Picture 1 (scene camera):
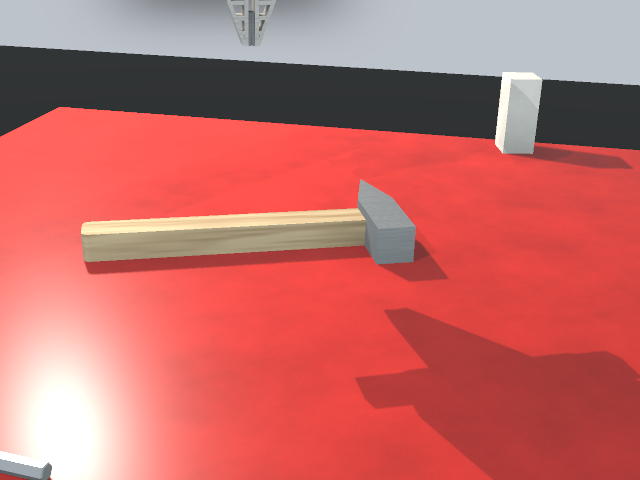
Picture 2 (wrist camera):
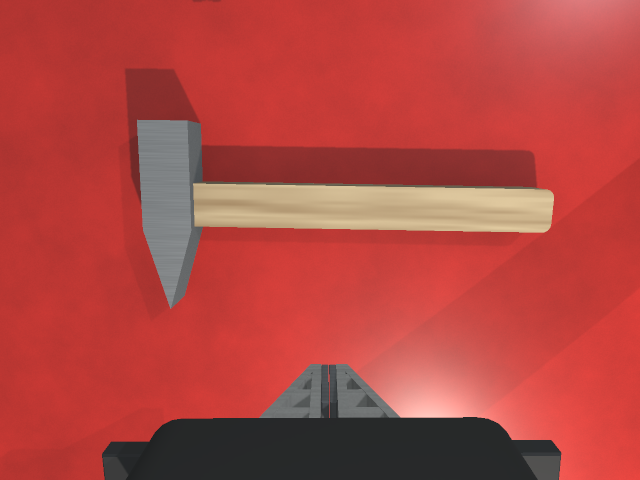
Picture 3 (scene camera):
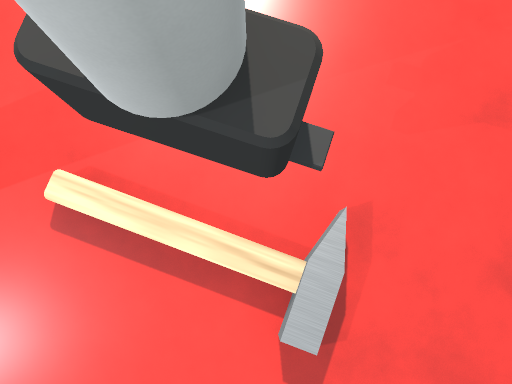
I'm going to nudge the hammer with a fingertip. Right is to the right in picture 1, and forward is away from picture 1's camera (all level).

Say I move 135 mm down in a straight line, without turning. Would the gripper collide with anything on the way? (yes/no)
no
